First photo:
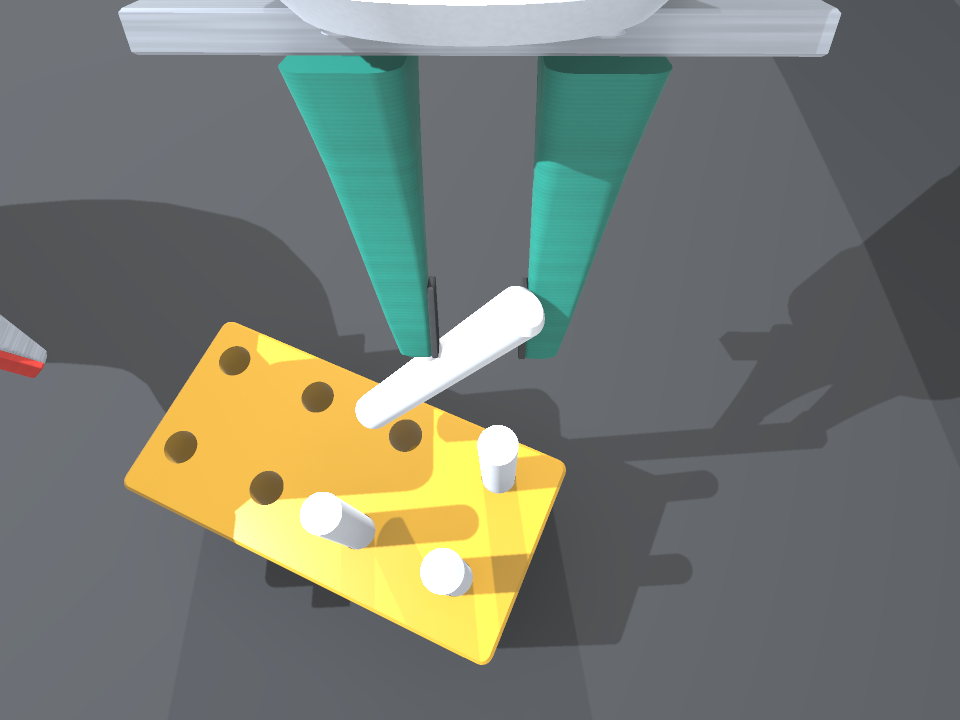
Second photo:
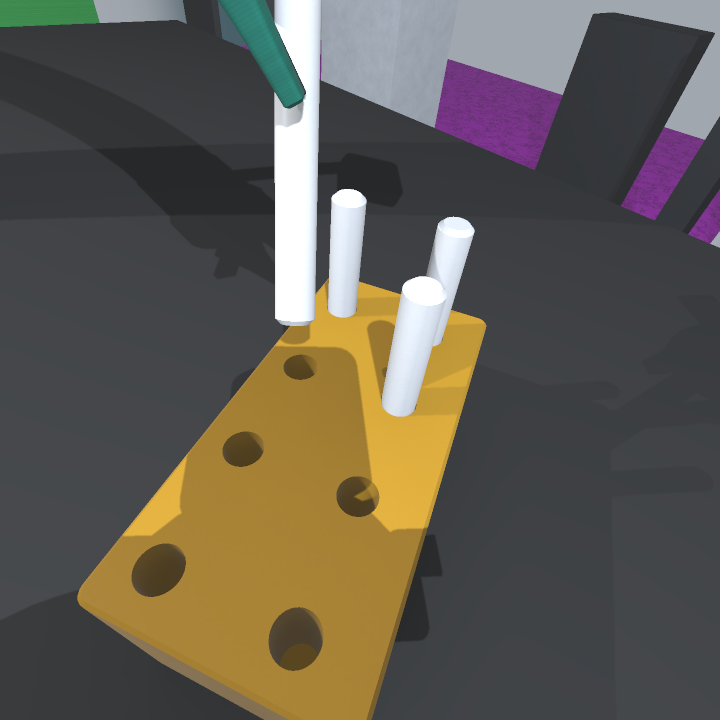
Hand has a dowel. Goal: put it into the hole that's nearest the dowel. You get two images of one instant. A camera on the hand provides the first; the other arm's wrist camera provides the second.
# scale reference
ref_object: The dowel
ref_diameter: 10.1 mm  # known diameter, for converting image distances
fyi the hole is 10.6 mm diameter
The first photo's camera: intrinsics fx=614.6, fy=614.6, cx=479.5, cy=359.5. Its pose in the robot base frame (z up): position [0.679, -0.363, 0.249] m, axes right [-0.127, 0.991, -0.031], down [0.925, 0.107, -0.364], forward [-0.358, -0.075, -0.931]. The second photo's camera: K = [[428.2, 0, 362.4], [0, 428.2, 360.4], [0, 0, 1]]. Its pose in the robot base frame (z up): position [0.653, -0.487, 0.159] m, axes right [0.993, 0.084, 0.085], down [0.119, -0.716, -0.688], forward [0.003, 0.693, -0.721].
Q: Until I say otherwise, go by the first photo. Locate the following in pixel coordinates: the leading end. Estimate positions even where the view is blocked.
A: (371, 412)
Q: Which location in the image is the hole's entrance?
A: (405, 435)
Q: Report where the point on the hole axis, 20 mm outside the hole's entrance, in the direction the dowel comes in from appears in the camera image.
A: (395, 417)
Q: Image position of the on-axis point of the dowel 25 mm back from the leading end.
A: (408, 387)
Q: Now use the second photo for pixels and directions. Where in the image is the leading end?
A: (295, 323)
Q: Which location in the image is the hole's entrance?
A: (300, 366)
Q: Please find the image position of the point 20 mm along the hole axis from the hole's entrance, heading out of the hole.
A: (299, 317)
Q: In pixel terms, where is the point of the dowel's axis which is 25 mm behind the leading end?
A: (296, 222)
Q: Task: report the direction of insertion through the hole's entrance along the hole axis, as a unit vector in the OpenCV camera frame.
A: [-0.09, 0.69, 0.72]
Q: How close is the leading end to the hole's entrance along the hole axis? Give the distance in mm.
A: 23 mm
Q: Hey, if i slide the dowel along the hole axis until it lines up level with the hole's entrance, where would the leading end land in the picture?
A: (297, 382)
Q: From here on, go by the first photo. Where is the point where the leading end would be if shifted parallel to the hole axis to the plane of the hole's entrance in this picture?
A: (385, 433)
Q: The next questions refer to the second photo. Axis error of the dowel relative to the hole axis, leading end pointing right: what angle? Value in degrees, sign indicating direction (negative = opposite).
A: -2.5
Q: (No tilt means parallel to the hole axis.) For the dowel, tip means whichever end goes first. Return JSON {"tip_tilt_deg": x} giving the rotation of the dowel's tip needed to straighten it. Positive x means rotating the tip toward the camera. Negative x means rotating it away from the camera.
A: {"tip_tilt_deg": -32.4}
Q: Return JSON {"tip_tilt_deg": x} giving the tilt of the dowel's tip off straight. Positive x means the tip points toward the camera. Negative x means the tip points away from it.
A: {"tip_tilt_deg": 32.4}
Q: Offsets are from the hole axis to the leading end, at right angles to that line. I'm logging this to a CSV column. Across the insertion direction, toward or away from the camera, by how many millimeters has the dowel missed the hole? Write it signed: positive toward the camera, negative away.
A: 6
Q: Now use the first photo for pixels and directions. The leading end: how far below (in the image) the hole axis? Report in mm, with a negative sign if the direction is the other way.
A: -1
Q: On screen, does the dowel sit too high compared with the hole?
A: Yes
